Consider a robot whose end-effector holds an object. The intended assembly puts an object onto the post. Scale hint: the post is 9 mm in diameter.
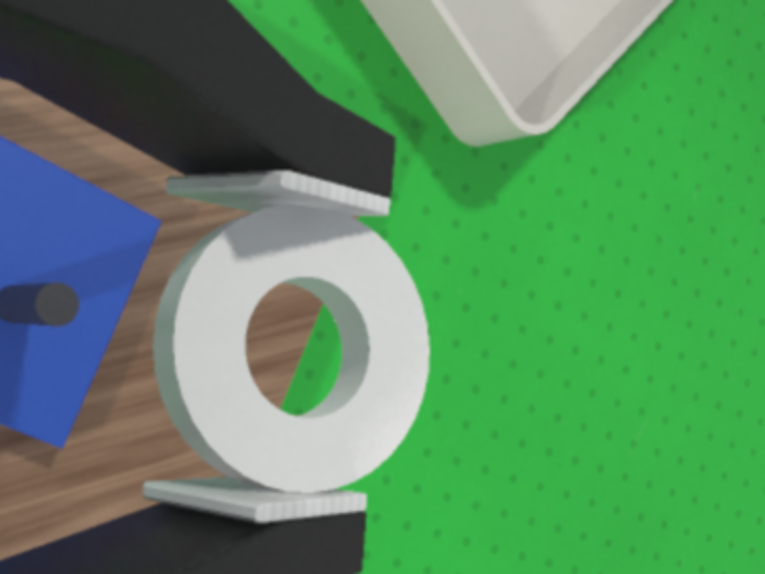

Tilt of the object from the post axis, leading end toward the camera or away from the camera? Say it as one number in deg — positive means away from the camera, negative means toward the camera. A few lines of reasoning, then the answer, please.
If it were straight, the object would be seen about 26° from end-on
It's seen about 27° from end-on
Its rear end leans 27 - 26 = 1° away from the camera, so its leading end points toward the camera
So: -1
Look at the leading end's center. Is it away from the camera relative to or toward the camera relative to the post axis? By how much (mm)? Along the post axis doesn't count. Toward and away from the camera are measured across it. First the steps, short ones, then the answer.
Leading end at (283, 350), post at (57, 304)
Gap along the axis ≈ 90.5 mm
Pushed straight on, it lands at (89, 333)
Its miss has a component of 33.5 px away from the camera
Scale that way ≈ 4.78 px/mm
Offset = 33.5 / 4.78 = 7.0 mm
So: 7.0 mm away
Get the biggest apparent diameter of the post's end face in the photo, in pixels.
44
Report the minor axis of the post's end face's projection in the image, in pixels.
43
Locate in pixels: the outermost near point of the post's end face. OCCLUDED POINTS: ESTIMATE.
(35, 303)
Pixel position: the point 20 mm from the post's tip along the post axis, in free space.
(85, 304)
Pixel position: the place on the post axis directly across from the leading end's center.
(237, 305)
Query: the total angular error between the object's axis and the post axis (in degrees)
5
